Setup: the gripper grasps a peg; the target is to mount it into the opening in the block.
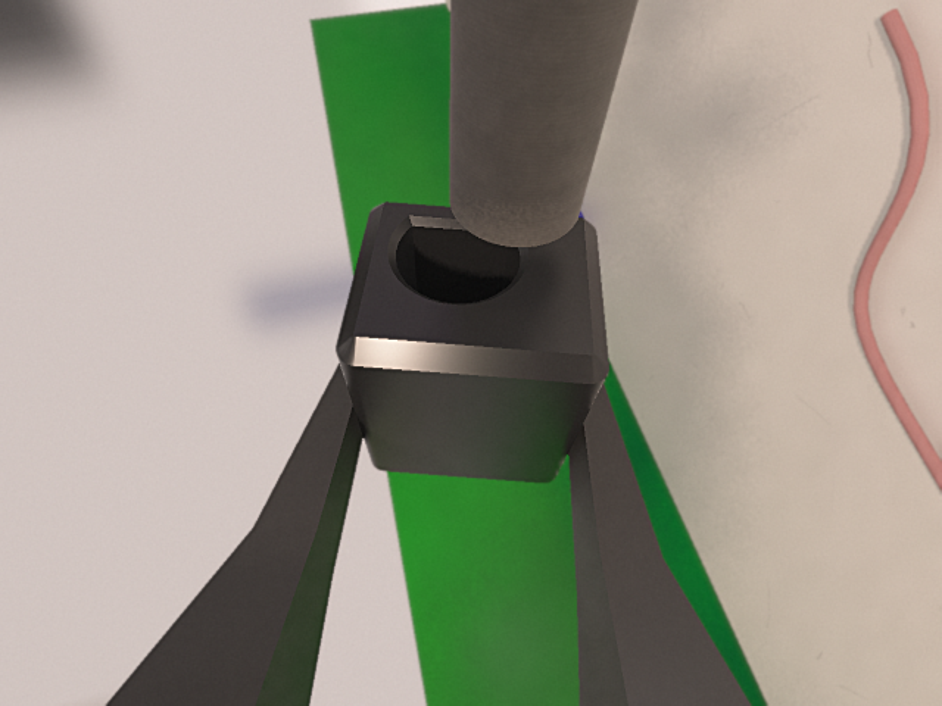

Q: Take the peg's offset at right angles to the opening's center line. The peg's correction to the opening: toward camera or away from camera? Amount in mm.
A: Toward camera, 3 mm.

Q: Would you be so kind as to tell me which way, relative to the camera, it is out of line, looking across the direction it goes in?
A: Away from the camera

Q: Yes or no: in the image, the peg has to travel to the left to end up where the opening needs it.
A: Yes

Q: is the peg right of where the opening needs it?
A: yes
